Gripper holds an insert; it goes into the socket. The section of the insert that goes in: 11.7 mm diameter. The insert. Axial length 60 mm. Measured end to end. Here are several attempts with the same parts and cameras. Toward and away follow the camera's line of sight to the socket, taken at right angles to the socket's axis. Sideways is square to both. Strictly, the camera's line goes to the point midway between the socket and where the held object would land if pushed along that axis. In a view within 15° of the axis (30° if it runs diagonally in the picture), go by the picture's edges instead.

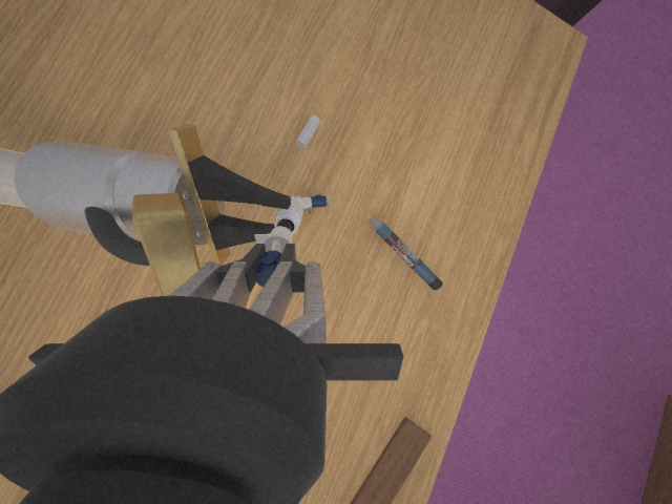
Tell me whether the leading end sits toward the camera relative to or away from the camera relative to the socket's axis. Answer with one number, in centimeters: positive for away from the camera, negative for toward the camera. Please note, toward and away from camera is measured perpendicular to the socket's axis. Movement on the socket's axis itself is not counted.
-0.2
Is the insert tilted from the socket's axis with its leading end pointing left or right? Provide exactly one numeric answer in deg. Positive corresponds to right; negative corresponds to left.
0
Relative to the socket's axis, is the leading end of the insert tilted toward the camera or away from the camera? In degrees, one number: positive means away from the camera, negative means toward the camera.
+1
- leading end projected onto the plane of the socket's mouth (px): (285, 224)
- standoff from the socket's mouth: 0.3 cm

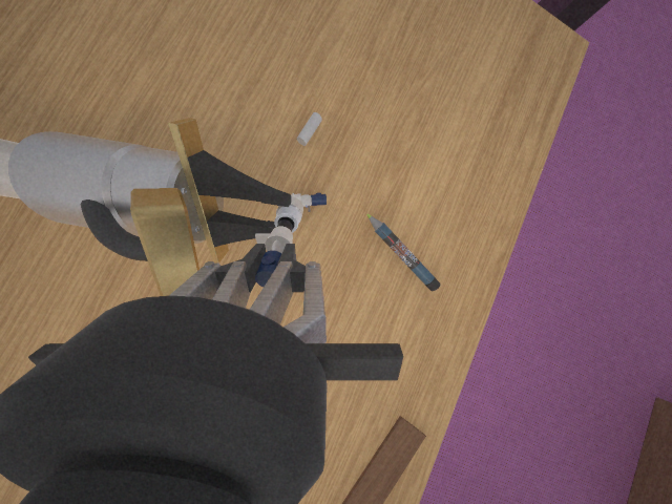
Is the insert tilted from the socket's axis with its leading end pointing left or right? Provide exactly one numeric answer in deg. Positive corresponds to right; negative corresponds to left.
0
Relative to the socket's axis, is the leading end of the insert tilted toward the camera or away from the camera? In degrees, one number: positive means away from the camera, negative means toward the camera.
+1
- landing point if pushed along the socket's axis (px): (286, 224)
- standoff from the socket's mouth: 0.3 cm

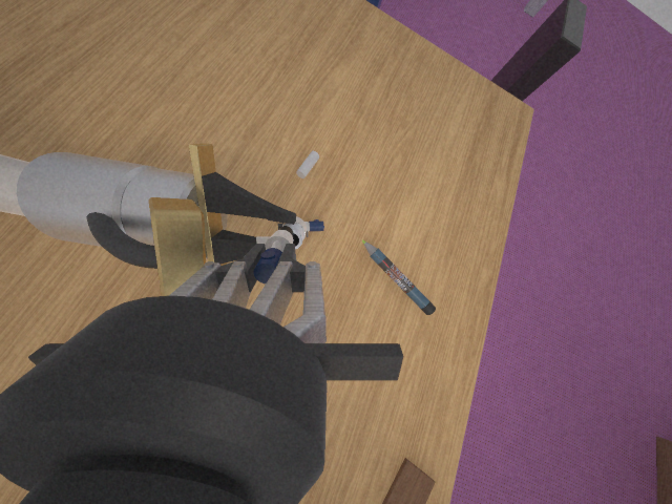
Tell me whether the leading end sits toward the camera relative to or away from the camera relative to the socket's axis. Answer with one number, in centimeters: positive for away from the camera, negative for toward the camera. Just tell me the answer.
-0.6
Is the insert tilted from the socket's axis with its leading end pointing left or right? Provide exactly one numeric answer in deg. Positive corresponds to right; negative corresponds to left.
+3
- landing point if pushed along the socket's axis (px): (286, 231)
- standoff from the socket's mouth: 0.2 cm

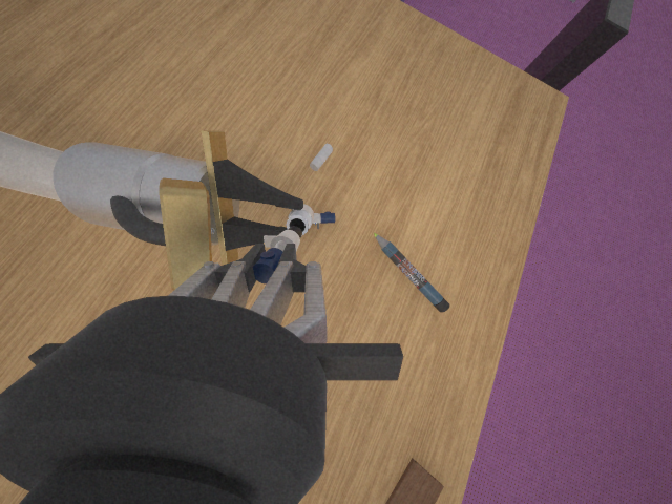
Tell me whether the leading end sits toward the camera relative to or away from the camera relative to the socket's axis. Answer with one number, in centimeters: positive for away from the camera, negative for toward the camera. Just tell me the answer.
+0.2
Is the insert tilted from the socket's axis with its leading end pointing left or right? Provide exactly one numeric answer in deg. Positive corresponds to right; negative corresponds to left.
+6
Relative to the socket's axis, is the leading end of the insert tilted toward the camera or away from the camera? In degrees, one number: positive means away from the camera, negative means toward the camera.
-3
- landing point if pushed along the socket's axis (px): (297, 228)
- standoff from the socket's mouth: 0.9 cm

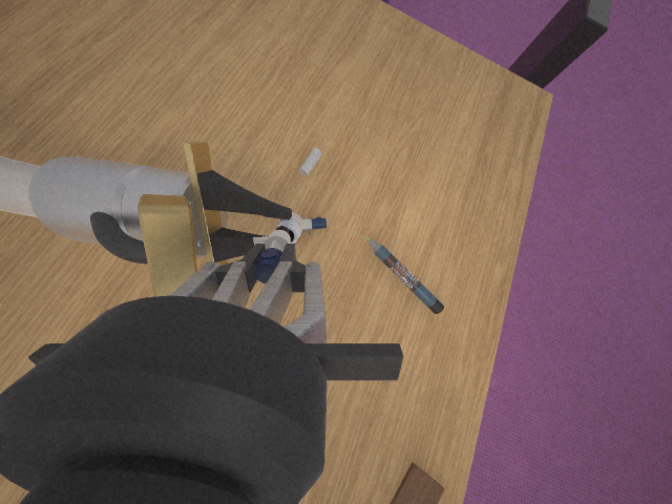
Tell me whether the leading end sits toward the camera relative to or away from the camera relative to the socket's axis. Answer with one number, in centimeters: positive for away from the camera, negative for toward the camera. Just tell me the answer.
-0.2
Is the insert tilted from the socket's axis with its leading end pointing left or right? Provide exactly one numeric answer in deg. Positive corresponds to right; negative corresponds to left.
-3
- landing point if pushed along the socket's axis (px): (283, 231)
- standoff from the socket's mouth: 0.2 cm

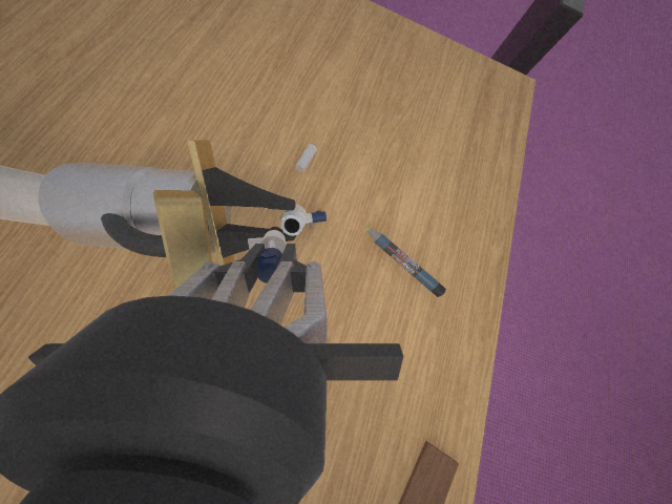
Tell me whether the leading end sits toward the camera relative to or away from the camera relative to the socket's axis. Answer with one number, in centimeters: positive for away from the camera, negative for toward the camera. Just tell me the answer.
+0.6
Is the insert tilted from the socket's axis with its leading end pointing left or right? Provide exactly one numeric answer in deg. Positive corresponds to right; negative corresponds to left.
-6
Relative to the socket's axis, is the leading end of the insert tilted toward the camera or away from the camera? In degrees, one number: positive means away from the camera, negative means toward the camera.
+4
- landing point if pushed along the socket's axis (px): (278, 227)
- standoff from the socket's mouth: 1.2 cm

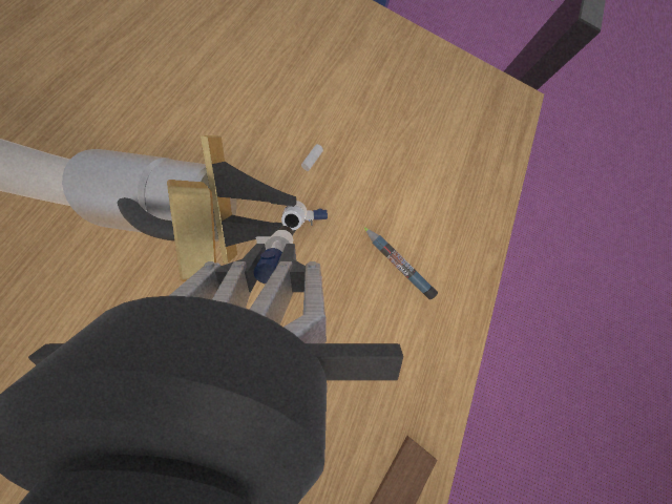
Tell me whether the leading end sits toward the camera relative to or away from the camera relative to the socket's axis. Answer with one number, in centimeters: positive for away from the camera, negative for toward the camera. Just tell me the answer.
0.0
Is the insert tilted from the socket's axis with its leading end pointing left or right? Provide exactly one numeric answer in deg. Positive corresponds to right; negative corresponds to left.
0
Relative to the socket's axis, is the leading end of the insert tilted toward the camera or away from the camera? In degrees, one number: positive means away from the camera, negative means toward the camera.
0
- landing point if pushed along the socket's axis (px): (291, 220)
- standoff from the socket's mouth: 2.7 cm

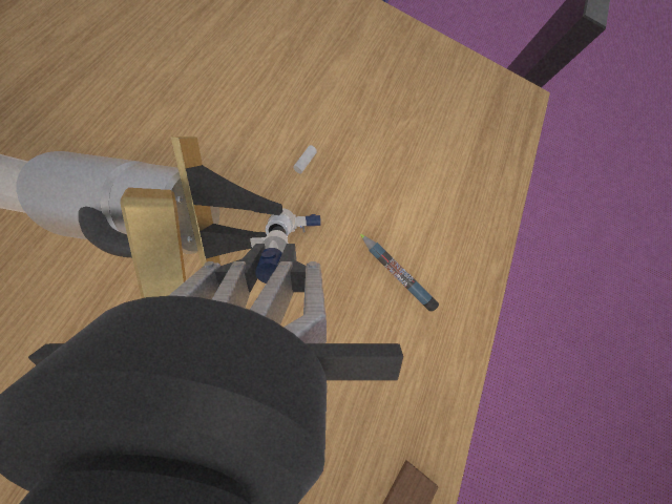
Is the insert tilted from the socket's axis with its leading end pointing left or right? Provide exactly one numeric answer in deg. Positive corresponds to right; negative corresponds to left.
-5
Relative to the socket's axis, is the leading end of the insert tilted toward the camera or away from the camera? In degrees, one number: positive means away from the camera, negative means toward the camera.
+4
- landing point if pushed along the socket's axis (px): (279, 231)
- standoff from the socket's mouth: 0.3 cm
